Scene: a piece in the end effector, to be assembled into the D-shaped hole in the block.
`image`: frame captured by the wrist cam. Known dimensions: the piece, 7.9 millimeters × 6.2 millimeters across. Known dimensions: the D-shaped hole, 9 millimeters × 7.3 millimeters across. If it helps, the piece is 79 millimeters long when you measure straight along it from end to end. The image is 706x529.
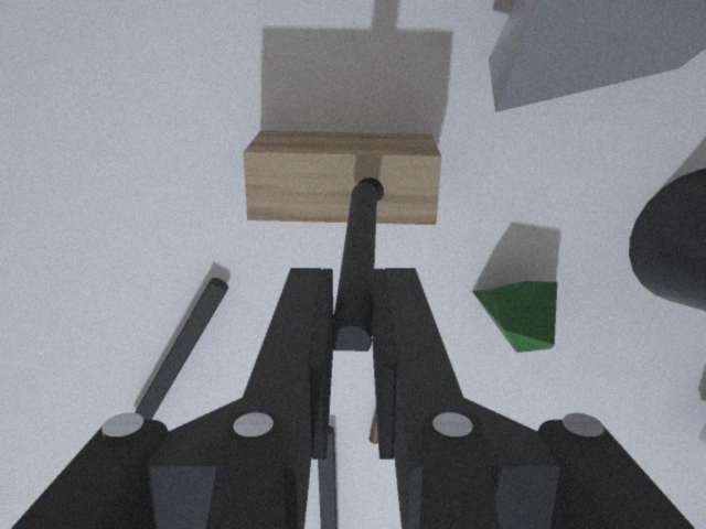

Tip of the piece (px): (364, 194)
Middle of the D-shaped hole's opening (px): (369, 191)
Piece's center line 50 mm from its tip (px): (357, 271)
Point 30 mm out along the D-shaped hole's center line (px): (369, 225)
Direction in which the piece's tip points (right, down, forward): [0.05, -0.46, 0.89]
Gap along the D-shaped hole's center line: 4.2 mm
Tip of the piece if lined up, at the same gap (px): (369, 195)
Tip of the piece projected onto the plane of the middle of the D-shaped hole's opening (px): (364, 190)
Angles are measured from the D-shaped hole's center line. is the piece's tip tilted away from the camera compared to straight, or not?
no
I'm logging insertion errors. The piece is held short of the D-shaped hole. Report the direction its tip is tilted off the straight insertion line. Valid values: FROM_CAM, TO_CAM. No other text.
TO_CAM
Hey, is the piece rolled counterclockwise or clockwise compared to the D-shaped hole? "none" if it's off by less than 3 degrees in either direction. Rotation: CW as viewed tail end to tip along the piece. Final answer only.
none
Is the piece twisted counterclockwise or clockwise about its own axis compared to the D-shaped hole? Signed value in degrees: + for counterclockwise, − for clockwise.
1
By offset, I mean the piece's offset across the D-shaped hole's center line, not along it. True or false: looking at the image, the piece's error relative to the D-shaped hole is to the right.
False
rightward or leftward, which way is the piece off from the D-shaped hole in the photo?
leftward
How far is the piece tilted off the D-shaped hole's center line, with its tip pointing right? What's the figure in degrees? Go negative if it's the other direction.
1
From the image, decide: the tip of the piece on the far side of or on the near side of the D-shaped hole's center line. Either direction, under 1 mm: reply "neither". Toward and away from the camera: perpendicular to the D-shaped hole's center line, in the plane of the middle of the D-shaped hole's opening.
neither
